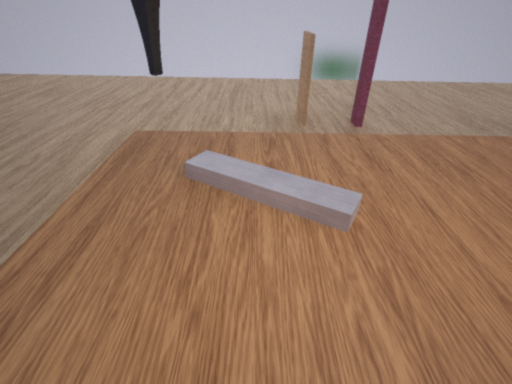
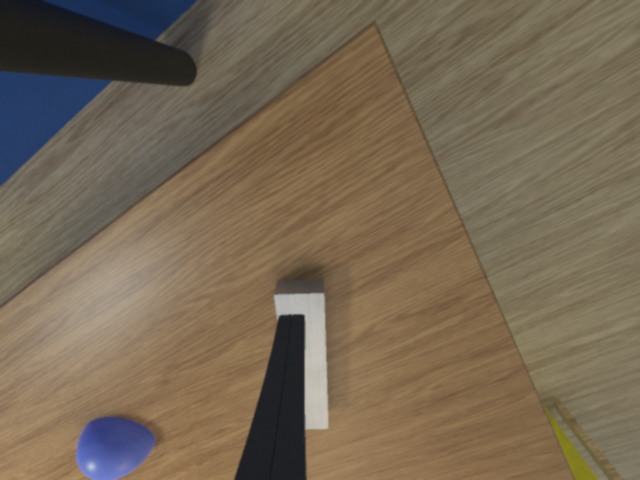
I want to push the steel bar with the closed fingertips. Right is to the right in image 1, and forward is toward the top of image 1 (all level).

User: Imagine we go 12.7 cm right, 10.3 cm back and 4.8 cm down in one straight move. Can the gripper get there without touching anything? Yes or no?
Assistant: Yes
